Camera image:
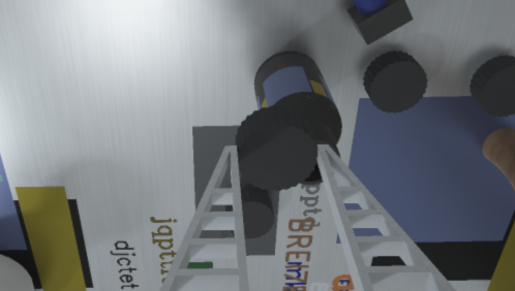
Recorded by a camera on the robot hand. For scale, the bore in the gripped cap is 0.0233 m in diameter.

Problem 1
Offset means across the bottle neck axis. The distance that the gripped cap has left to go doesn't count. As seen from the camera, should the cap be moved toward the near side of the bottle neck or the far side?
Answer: far

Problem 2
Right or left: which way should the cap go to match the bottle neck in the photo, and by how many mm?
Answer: Right, 12.0 mm

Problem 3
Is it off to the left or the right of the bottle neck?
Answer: left
